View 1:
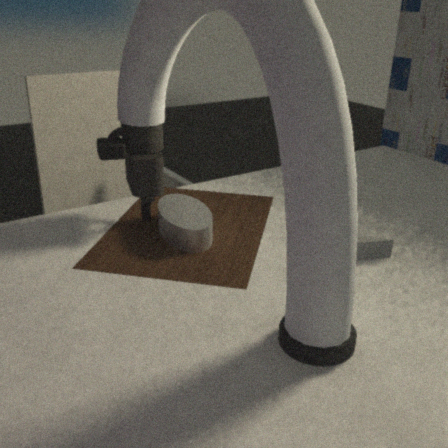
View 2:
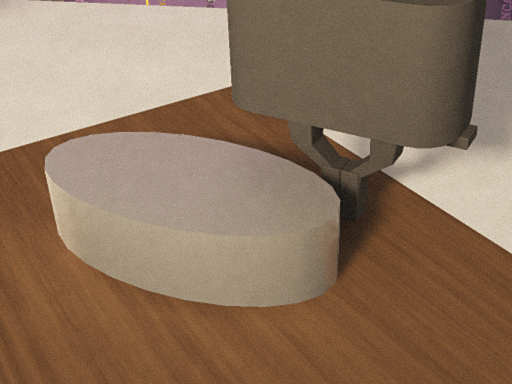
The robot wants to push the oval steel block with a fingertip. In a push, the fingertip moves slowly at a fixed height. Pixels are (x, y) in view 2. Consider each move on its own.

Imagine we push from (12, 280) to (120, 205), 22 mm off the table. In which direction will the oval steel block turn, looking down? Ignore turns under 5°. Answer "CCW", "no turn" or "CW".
CW

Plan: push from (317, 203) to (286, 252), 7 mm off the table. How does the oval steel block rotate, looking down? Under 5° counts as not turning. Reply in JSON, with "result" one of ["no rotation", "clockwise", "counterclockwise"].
{"result": "clockwise"}

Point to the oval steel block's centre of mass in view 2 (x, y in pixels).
(187, 211)

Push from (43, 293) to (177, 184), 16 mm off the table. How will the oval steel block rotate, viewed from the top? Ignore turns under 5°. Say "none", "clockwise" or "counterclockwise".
clockwise

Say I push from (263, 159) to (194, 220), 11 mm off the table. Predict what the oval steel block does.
It slides along with almost no turn.

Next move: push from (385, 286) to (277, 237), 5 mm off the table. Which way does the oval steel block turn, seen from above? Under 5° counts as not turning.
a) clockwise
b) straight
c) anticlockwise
c

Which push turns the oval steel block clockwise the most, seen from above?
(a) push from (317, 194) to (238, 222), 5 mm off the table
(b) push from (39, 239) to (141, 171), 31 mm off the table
(b)

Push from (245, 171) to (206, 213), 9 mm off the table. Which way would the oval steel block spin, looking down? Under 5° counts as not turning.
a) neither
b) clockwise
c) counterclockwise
a

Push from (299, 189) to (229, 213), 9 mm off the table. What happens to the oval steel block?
It slides along with almost no turn.
